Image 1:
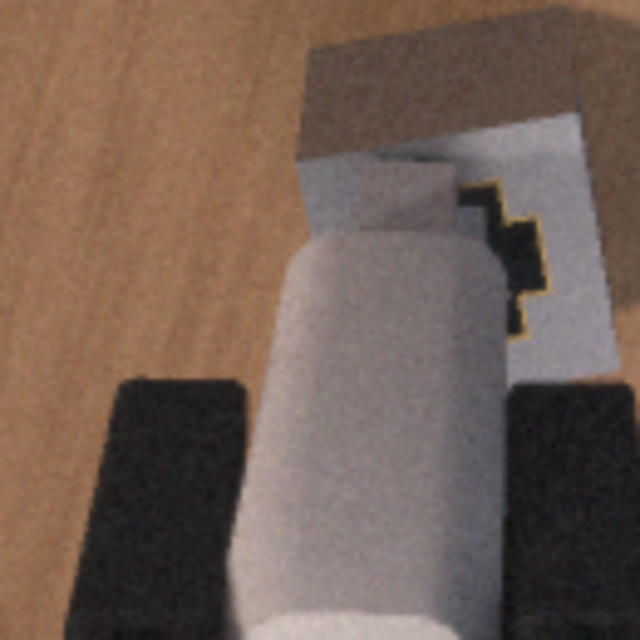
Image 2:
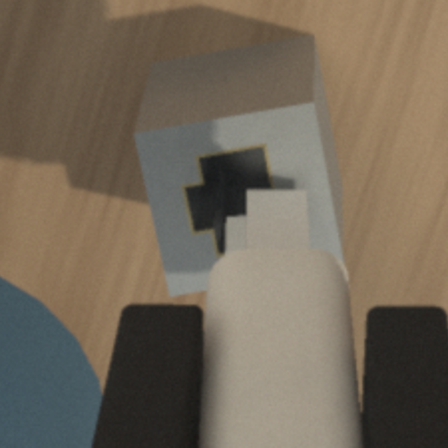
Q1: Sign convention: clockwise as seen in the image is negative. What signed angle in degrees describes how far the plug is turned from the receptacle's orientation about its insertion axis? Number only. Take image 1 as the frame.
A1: -12

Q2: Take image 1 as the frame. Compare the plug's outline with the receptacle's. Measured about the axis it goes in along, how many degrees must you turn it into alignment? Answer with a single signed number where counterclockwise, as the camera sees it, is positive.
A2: +12 degrees

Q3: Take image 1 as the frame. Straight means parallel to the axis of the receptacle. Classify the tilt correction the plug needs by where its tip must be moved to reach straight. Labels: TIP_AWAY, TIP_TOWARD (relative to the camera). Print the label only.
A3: TIP_TOWARD

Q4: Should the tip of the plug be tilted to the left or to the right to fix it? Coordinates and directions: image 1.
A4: The tip should be tilted to the left.

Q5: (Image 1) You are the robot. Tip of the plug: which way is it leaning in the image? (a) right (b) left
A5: a

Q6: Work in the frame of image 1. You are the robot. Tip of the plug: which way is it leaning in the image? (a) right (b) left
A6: a

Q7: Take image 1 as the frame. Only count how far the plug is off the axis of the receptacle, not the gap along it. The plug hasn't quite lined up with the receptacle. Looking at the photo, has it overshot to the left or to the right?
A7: It has overshot to the left.

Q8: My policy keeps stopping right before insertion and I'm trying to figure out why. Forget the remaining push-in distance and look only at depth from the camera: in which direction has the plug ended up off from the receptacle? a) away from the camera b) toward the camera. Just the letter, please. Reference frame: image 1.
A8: b
